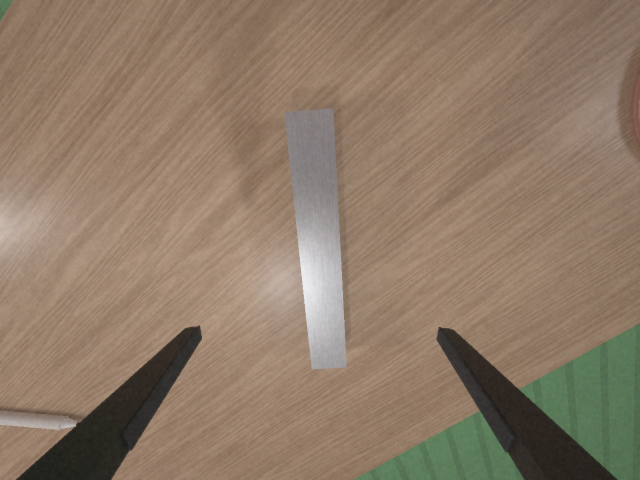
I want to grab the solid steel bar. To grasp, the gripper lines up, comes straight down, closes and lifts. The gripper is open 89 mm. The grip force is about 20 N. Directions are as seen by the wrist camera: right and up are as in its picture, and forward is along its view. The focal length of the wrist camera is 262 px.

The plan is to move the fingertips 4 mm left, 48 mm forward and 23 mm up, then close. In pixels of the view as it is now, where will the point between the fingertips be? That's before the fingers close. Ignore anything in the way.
[311, 262]

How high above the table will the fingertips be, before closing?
8 mm

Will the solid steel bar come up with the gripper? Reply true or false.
true

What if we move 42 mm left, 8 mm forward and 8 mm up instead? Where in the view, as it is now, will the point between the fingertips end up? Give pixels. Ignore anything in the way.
[215, 306]

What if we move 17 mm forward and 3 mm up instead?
[319, 313]

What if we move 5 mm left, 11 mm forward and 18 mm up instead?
[308, 279]

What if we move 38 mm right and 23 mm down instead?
[419, 393]
